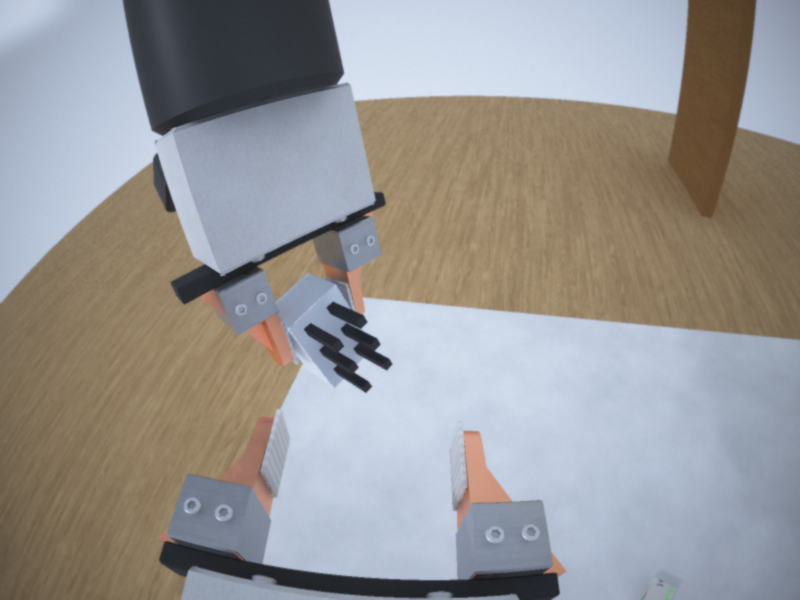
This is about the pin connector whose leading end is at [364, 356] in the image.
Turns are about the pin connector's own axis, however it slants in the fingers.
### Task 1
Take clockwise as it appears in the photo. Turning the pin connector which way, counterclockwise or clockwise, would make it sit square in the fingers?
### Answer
Clockwise
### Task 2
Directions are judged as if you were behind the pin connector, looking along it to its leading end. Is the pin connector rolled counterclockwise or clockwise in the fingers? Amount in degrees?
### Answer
Clockwise, 14°
